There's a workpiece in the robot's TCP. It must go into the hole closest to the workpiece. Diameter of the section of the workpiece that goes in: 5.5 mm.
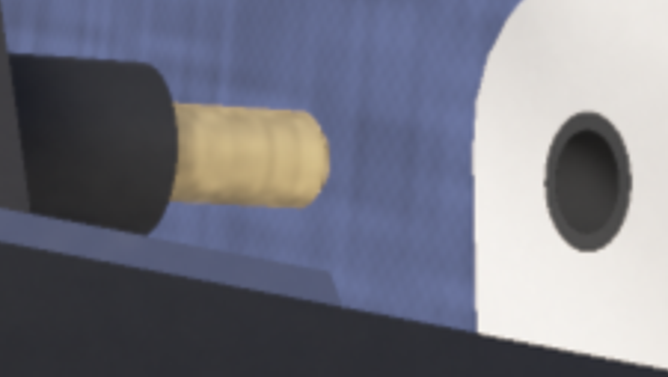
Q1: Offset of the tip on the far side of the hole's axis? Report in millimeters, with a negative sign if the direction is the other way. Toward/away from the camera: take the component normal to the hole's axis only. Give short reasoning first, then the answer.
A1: Tip at (312, 160), hole at (587, 181)
Gap along the axis ≈ 17.6 mm
Pushed straight in, it lands at (576, 176)
Its miss has a component of 11.0 px further from the camera
Scale that way ≈ 10.52 px/mm
Offset = 11.0 / 10.52 = 1.0 mm
Answer: 1.0
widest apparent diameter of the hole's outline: 104 px
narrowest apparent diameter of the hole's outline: 64 px
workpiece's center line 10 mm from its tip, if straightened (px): (153, 151)
